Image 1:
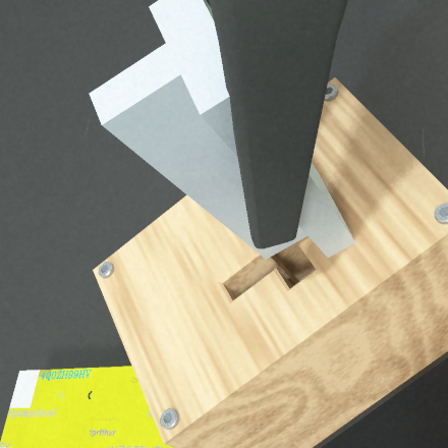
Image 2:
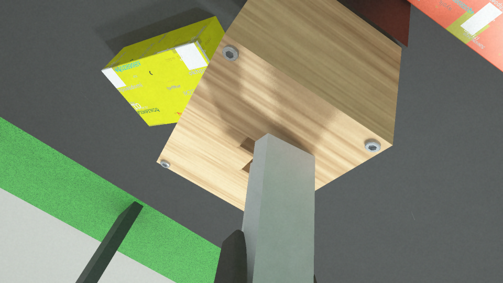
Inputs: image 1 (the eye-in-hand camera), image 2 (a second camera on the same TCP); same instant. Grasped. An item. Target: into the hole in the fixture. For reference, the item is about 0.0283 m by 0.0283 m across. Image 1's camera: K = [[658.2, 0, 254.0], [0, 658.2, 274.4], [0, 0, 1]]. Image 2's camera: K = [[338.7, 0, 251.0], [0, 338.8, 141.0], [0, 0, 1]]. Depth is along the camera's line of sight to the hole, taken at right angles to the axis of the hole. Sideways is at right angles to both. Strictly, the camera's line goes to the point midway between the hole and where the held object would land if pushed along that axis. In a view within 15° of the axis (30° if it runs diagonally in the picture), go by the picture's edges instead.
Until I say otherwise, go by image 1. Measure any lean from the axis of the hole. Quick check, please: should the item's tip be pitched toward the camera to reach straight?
Yes
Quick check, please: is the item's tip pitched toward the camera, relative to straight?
No
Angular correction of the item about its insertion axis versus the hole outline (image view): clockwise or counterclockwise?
counterclockwise
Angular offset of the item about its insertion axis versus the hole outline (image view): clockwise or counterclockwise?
clockwise
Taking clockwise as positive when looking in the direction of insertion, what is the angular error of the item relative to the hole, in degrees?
9.1°
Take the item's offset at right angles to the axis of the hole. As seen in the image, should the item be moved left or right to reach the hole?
Left
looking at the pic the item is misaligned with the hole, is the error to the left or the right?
to the right
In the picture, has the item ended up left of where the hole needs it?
No
